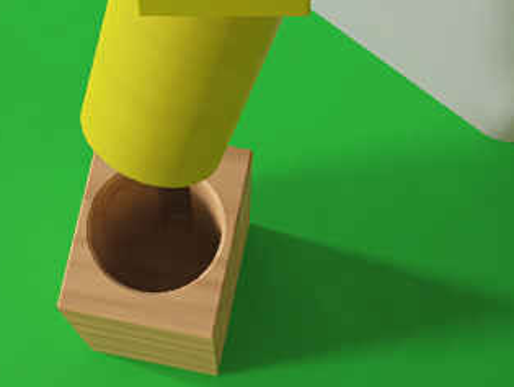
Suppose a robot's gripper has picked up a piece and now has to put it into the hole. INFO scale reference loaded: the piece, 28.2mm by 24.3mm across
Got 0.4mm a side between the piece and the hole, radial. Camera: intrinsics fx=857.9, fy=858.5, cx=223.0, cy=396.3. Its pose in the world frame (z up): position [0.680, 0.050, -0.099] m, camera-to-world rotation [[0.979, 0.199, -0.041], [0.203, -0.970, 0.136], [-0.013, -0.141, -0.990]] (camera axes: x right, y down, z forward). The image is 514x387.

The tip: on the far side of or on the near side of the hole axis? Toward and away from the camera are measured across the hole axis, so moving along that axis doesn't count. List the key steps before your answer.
Tip at (152, 135), hole at (155, 227)
Gap along the axis ≈ 19.9 mm
Pushed straight in, it lands at (162, 181)
Its miss has a component of 42.9 px to the far side
Scale that way ≈ 5.06 px/mm
Offset = 42.9 / 5.06 = 8.5 mm
=> Far side
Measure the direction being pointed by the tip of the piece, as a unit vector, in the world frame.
[-0.25, -0.45, -0.86]
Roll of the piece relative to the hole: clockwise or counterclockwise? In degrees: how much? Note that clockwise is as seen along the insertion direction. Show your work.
Across its tip, its midline runs from (84, 117) to (217, 152)
Matched to the hole, that would run from (86, 111) to (216, 158)
So it's rolled about 8° counterclockwise
=> Counterclockwise, 8°
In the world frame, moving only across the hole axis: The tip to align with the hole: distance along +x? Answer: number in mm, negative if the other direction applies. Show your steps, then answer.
Move right ≈ -3.2 mm, along [0.90, 0.43, 0.00]
Move to the far side ≈ -8.5 mm, along [-0.43, 0.90, 0.00]
x: -3.2 × 0.9 + -8.5 × -0.43 = 0.8 mm
=> 0.8
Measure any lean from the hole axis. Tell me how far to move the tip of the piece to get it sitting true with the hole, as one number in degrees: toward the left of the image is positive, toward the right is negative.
-24°
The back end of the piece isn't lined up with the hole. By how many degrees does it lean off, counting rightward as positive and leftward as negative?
+24°
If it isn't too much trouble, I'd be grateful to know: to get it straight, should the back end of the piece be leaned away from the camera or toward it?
Toward
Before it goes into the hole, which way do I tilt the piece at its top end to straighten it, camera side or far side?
Camera side
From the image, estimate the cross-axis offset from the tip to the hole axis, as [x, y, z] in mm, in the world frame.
[0.7, -9.0, 0.0]
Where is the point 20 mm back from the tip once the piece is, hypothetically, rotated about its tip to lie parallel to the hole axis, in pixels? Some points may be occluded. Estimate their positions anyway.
(139, 73)
